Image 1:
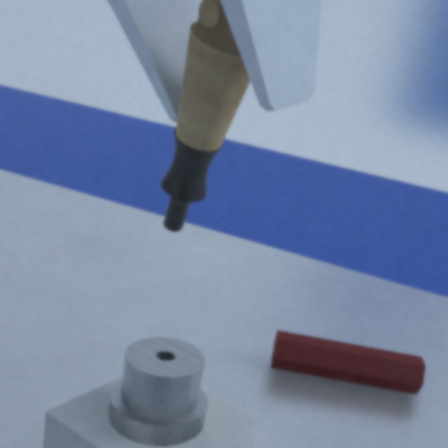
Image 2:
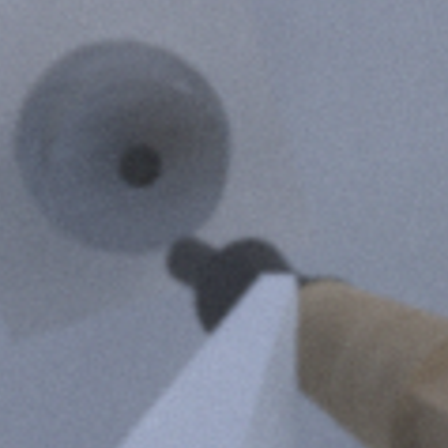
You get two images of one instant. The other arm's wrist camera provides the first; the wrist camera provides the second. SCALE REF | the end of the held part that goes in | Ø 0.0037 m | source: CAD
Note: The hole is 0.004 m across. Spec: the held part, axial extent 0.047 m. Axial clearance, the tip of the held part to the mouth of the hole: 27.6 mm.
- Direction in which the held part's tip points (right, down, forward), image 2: [-0.59, -0.26, 0.76]
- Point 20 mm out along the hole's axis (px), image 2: (173, 208)
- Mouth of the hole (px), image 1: (165, 356)
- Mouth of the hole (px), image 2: (140, 166)
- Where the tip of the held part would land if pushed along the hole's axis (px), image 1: (154, 358)
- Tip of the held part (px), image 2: (185, 258)
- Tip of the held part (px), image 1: (172, 225)
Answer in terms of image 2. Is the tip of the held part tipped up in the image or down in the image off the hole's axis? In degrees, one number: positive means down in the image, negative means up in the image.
-6
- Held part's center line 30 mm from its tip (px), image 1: (217, 74)
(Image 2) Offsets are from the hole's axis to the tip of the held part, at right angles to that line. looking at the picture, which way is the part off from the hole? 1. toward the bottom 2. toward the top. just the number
1
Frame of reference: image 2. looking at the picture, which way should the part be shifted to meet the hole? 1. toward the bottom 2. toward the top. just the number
2
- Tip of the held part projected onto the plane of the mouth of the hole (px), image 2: (139, 193)
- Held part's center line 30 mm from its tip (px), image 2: (410, 386)
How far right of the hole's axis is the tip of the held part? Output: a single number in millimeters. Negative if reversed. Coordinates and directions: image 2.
-0.2
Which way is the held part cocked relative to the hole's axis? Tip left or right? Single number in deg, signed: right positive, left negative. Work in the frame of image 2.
-20
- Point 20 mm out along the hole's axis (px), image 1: (178, 263)
